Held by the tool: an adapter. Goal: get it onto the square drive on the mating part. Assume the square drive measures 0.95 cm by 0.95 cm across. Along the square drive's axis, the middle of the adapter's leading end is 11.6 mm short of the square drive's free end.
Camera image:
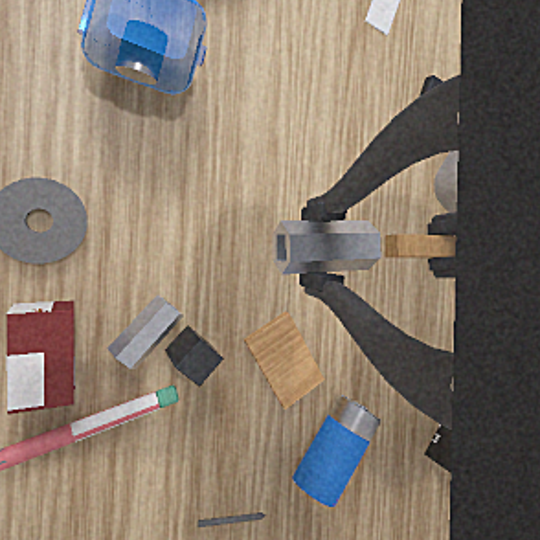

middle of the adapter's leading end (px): x=369, y=245
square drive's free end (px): x=391, y=246
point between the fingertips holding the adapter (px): x=311, y=246
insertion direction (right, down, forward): [0.89, 0.02, 0.46]
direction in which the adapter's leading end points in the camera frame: [0.89, -0.02, 0.45]
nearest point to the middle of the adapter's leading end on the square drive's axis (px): x=367, y=245
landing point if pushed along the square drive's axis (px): x=393, y=245

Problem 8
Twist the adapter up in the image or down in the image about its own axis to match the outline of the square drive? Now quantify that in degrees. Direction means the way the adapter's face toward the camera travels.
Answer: up, 4.3°
